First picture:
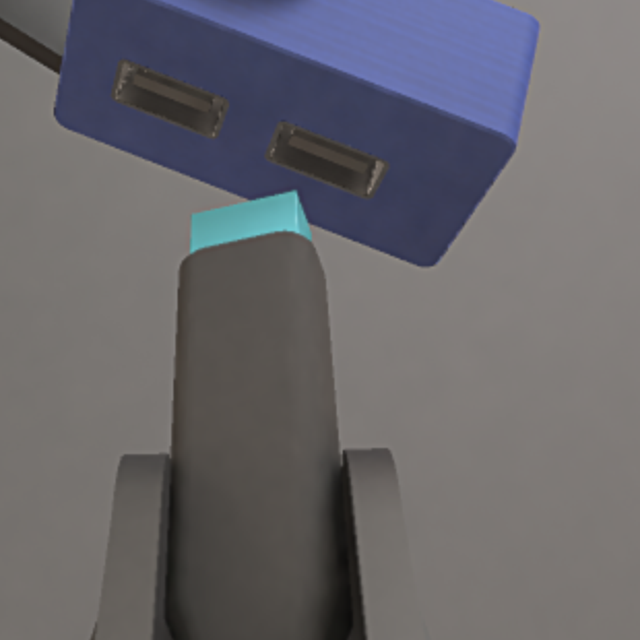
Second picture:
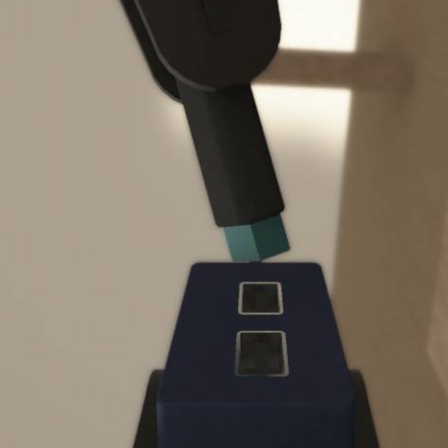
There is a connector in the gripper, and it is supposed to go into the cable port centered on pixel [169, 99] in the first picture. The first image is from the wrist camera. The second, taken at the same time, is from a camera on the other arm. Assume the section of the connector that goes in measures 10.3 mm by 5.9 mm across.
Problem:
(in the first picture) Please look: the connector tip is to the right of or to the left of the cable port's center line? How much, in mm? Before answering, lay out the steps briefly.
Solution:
Tip at (251, 222), cable port at (169, 99)
Gap along the axis ≈ 9.9 mm
Pushed straight in, it lands at (280, 142)
Its miss has a component of 119.6 px to the right
Scale that way ≈ 9.92 px/mm
Offset = 119.6 / 9.92 = 12.1 mm
Answer: right, 12.1 mm

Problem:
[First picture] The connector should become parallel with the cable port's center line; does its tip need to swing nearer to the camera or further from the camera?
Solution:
nearer

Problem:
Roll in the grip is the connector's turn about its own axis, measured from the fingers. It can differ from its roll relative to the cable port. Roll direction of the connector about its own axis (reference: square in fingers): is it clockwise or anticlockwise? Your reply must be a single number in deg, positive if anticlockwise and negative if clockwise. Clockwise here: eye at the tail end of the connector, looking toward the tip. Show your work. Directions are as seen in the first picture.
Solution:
Across its tip, its midline runs from (200, 234) to (303, 210)
Square in the fingers, that would run from (197, 223) to (305, 221)
So it's rolled about 16° anticlockwise
Answer: 16

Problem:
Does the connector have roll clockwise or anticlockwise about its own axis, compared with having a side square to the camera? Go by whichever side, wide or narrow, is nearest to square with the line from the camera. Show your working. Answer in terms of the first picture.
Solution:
Across its tip, its midline runs from (200, 234) to (303, 210)
Square to the camera, that would run from (197, 223) to (305, 221)
So it's rolled about 16° anticlockwise
Answer: anticlockwise

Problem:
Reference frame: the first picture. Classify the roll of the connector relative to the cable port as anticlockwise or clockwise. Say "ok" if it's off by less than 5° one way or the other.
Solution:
anticlockwise

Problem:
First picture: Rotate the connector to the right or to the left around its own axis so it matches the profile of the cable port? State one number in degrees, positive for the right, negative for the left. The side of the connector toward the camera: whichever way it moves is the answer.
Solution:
31

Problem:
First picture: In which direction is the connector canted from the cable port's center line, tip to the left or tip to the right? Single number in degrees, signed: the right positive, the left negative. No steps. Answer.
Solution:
-14
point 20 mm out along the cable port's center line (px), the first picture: (94, 265)
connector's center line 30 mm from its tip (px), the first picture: (257, 505)
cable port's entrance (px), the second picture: (261, 352)
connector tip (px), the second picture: (260, 256)
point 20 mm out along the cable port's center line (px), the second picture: (261, 222)
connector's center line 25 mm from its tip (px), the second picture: (220, 109)
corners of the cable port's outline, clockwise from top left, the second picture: (240, 332), (281, 332), (284, 374), (238, 374)
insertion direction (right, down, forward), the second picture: [0.00, 0.98, 0.20]
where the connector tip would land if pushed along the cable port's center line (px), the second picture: (260, 311)

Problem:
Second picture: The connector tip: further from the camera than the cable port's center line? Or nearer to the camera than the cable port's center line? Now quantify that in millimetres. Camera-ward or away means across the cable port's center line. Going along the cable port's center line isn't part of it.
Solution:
further, 12.1 mm

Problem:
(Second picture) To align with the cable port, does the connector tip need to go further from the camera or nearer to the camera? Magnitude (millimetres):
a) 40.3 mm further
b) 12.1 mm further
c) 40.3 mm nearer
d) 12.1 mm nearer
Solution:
d
